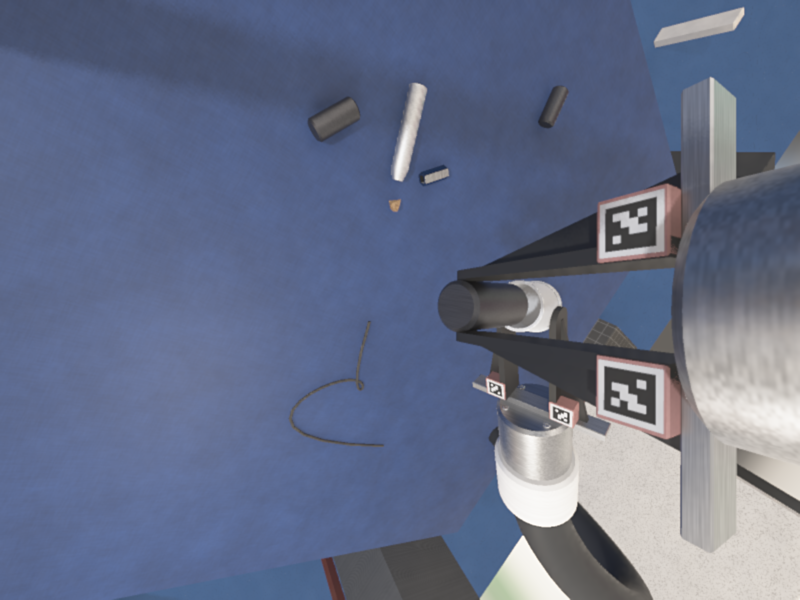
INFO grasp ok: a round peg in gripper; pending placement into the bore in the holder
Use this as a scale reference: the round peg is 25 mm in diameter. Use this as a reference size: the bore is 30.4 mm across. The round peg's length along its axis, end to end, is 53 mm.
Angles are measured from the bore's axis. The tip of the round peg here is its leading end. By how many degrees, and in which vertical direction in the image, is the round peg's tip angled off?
2° up

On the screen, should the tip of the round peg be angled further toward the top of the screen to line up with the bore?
No

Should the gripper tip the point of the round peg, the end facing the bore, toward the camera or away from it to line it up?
Away from it

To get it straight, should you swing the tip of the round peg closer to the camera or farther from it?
farther

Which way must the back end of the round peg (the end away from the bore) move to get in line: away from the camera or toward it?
Toward it

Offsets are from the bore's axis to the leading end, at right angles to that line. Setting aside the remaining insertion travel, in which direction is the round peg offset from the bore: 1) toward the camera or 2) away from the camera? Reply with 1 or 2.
1

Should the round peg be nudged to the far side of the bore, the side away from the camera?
Yes

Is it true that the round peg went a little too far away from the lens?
No
